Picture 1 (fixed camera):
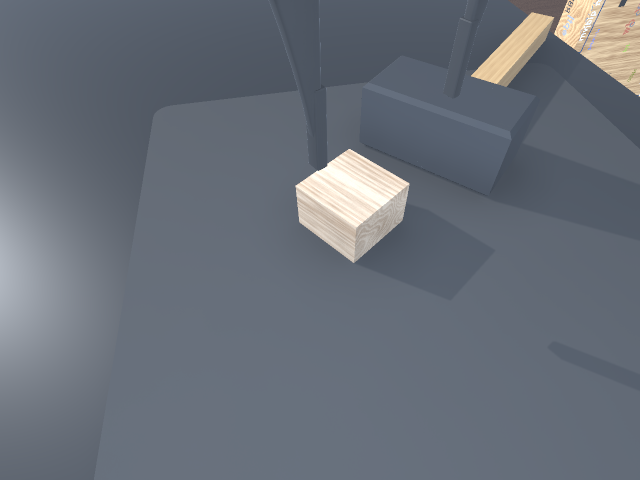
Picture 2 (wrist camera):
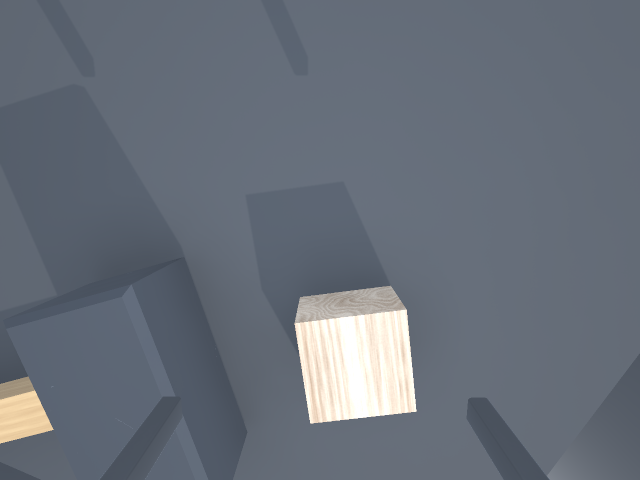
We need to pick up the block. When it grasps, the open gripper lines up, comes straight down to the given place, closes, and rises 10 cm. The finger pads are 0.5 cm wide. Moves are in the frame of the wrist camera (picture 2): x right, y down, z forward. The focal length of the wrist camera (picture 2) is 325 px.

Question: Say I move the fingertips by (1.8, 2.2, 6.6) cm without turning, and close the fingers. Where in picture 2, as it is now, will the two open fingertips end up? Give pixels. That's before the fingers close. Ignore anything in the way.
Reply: (272, 383) and (443, 383)

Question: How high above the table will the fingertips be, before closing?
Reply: 1.1 cm

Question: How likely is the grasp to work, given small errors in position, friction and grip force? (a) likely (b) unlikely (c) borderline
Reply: c
